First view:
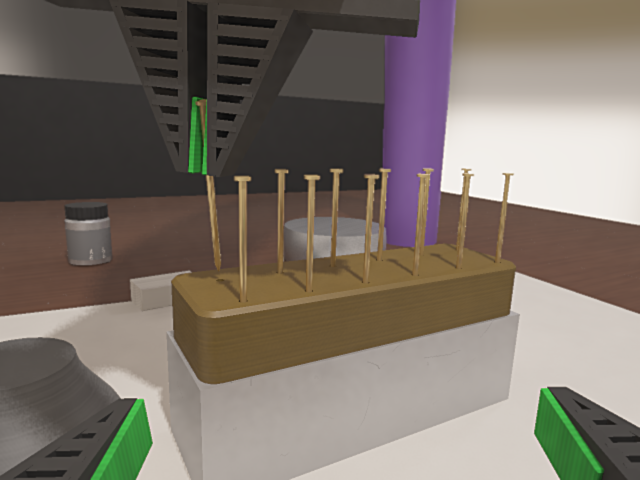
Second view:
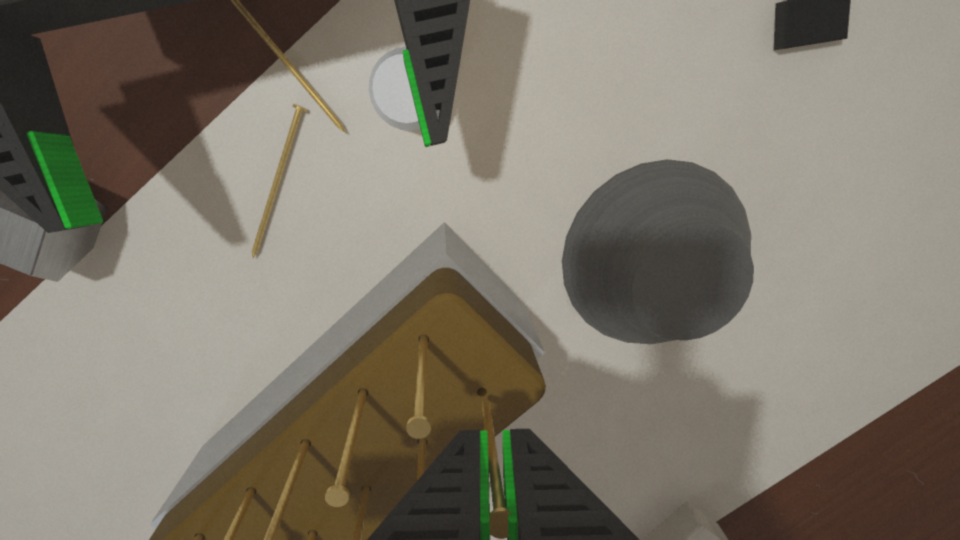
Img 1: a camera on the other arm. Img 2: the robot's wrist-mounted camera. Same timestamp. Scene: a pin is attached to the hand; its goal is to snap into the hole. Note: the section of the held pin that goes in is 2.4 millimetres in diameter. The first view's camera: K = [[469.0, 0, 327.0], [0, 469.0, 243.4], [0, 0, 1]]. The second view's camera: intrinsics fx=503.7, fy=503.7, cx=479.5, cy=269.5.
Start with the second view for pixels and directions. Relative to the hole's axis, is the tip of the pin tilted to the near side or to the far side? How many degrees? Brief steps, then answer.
Tip at (485, 399)
50 mm back along its center line: (496, 482)
If it were straight, that would be at (506, 534)
The difference has a component of 46.7 px to the near side
At about 3.8 px/mm, that's 46.7 / 3.8 = 12.3 mm
Its rear end leans asin(12.3 / 50) = 14° that way, so its tip points to the far side
=> 14 deg to the far side
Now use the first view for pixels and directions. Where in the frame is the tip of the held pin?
(218, 271)
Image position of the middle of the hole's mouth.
(220, 280)
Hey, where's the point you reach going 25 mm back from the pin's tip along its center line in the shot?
(213, 212)
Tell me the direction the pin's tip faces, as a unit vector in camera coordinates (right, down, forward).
[-0.03, 0.89, 0.46]
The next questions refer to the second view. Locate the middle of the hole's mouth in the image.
(481, 392)
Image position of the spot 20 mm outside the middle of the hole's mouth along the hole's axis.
(487, 432)
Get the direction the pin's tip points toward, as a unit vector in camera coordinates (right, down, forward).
[-0.03, -0.09, 1.00]
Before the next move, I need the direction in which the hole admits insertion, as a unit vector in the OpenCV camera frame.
[-0.08, -0.32, 0.94]
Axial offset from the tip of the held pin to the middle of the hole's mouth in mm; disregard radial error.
3.4 mm
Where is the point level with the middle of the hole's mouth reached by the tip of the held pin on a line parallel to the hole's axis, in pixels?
(484, 392)
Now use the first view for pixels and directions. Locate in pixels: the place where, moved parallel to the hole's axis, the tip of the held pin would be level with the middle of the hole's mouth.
(218, 279)
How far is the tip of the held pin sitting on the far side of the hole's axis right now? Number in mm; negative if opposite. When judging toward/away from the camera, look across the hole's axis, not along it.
0.6
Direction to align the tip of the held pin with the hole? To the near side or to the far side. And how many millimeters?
0.6 mm to the near side
